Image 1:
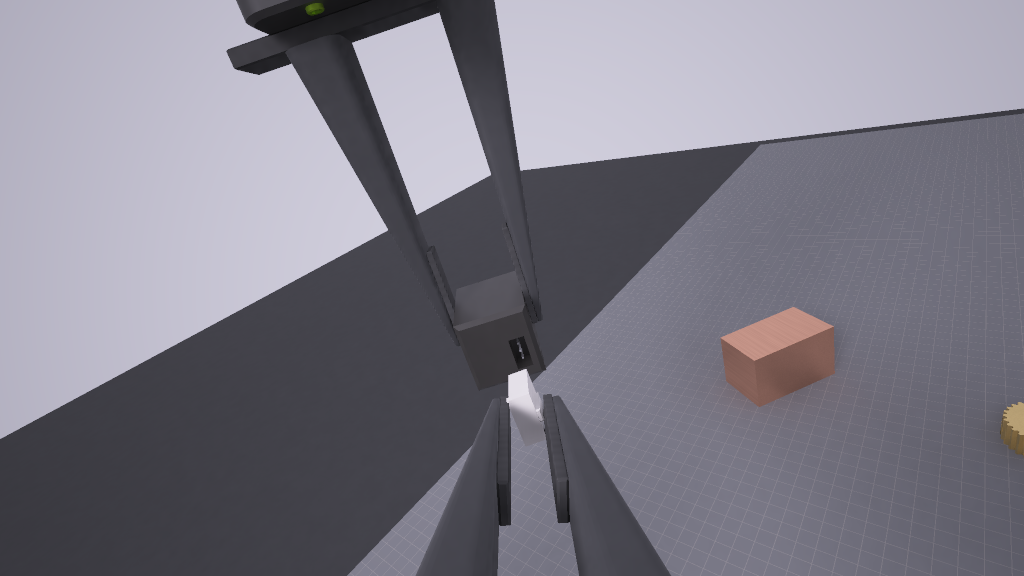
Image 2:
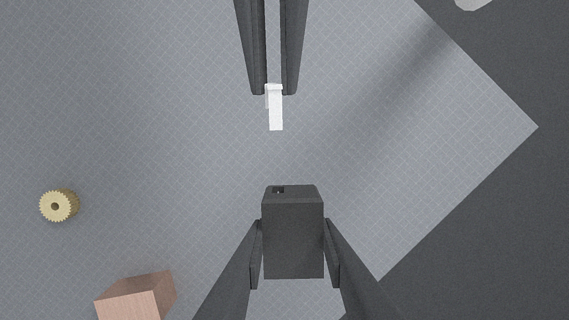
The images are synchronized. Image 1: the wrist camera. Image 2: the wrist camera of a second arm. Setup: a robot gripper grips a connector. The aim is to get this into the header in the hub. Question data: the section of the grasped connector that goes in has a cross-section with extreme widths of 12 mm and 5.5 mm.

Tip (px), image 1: x=524, y=389
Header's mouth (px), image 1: x=520, y=352
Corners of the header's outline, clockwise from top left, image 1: x=508, y=340, x=523, y=336, x=533, y=364, x=518, y=369
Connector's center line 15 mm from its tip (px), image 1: x=526, y=413
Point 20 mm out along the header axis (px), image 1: x=526, y=384
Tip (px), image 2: x=275, y=127
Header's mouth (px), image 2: x=278, y=189
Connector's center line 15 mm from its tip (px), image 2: x=274, y=93
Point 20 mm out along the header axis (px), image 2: x=276, y=147
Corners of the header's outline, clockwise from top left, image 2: x=272, y=186, x=284, y=186, x=283, y=192, x=271, y=193
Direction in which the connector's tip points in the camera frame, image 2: [0.02, 0.95, 0.32]
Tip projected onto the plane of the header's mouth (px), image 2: x=277, y=192
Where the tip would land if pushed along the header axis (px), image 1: x=517, y=341
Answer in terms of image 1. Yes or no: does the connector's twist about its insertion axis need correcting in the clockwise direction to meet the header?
Yes
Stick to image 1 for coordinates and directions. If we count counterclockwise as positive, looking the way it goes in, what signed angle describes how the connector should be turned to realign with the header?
-4°
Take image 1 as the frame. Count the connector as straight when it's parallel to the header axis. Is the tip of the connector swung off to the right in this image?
Yes.
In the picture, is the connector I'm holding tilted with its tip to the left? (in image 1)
No
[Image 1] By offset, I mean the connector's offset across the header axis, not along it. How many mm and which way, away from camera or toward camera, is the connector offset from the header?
4.8 mm toward the camera.
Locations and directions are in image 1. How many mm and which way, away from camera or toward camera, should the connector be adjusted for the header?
4.8 mm away from the camera.
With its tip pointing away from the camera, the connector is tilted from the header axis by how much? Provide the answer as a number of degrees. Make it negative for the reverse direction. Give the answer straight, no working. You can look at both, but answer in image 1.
+10
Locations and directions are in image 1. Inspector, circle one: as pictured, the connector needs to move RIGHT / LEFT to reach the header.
Right
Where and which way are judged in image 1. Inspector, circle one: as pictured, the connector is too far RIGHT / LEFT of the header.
Left
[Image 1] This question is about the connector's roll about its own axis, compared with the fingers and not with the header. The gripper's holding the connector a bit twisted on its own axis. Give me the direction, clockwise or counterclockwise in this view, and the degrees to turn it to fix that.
Clockwise, 18°
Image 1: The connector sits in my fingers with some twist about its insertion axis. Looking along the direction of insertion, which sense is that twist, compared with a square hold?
Counterclockwise
